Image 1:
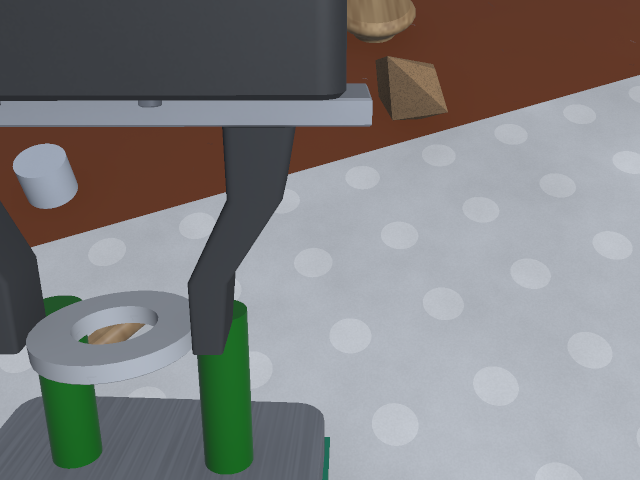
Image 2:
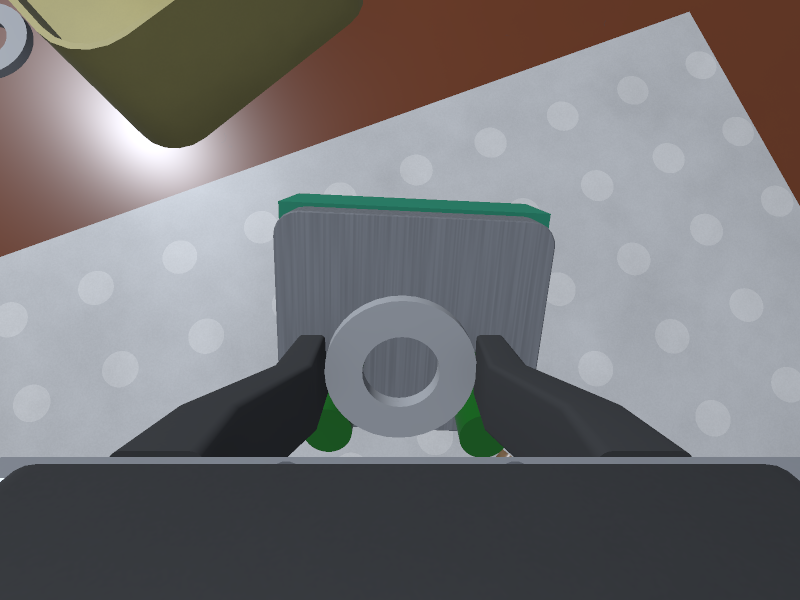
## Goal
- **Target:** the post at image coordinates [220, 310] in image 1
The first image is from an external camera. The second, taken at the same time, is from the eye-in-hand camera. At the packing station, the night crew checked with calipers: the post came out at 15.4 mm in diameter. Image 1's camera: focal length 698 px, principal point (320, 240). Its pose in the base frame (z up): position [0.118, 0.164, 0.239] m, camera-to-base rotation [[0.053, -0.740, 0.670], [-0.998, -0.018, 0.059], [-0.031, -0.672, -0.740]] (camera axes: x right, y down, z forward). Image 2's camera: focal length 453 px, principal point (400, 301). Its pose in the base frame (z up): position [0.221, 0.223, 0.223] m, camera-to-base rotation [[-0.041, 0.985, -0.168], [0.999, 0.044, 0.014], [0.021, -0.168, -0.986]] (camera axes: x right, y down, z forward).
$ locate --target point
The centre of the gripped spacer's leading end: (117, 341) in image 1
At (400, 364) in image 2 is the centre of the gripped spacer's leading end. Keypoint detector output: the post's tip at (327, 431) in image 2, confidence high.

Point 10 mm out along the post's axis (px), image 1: (218, 278)
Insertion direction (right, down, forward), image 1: [0.00, 0.94, 0.34]
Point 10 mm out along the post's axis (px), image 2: (322, 451)
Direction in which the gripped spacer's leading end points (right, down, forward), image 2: [-0.05, -0.32, 0.95]
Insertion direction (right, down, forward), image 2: [0.00, -0.31, 0.95]
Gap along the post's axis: 2.6 mm
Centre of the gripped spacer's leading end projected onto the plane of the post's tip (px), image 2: (400, 361)
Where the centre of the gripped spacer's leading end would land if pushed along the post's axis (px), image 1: (118, 350)
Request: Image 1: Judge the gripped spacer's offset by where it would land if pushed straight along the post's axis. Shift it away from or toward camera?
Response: Away
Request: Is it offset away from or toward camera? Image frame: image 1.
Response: Toward
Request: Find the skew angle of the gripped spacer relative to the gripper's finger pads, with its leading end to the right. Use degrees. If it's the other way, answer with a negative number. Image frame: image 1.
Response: 3
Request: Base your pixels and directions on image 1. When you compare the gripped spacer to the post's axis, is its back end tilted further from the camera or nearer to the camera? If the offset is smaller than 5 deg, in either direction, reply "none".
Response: none
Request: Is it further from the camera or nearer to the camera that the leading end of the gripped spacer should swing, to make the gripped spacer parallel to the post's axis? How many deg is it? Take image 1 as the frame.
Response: 1 deg further
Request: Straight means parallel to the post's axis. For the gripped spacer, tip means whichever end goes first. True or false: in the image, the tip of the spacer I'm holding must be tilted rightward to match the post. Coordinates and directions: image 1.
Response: False
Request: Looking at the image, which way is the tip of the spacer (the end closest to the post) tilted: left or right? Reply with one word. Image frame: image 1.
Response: right
